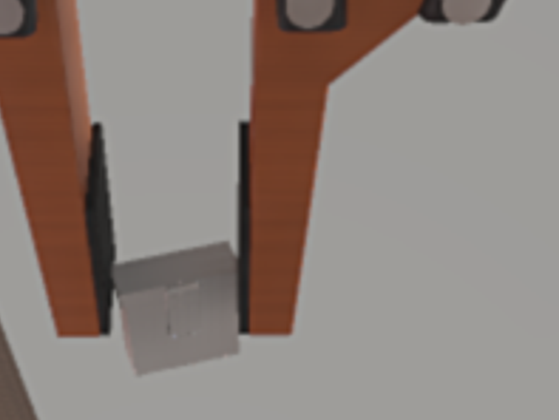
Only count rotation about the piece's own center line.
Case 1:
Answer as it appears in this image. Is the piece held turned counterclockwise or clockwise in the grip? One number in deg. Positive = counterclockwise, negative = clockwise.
15.2
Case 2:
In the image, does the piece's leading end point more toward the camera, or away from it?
Away
